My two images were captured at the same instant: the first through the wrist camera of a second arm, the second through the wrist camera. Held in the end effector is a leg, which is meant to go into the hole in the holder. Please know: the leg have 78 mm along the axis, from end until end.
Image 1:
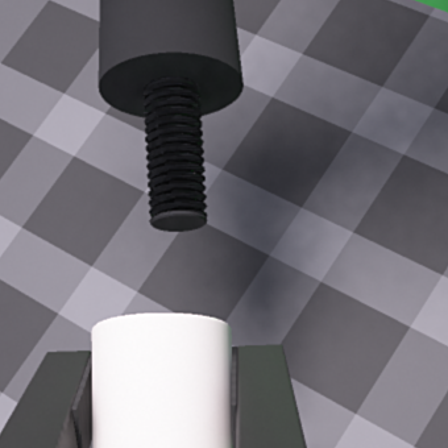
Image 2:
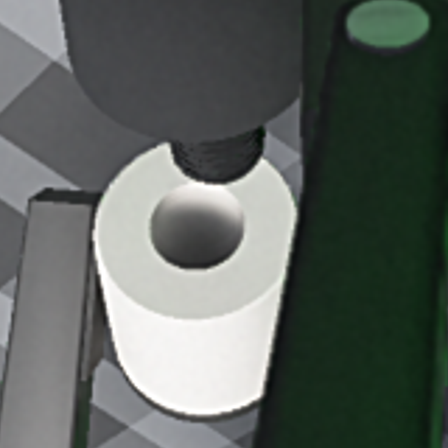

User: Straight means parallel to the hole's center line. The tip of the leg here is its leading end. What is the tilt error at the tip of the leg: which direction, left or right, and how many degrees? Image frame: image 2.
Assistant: Right, 2°
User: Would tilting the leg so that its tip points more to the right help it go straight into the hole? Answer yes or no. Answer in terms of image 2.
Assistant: no
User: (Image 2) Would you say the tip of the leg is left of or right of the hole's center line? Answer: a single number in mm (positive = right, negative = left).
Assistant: 3
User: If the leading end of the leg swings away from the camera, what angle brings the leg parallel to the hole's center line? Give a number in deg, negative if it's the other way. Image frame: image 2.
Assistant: -2
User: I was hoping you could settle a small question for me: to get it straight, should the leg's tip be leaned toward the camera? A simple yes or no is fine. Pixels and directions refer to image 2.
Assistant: Yes
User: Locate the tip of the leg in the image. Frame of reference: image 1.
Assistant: (178, 223)
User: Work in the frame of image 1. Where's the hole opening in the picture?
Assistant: (162, 328)
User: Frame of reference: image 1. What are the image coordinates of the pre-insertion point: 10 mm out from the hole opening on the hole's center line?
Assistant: (161, 269)
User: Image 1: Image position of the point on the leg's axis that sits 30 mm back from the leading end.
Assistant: (169, 53)
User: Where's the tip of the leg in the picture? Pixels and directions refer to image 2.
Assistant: (218, 144)
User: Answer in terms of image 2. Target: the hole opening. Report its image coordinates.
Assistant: (197, 226)
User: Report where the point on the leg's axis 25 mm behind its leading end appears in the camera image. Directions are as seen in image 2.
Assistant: (197, 14)
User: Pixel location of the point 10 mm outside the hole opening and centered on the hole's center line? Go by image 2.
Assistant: (192, 181)
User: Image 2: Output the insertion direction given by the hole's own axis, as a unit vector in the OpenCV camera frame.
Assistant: [-0.01, 0.65, 0.76]
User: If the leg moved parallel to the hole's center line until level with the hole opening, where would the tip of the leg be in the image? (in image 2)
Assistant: (225, 225)
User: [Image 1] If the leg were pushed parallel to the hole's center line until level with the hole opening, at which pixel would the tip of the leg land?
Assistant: (180, 328)
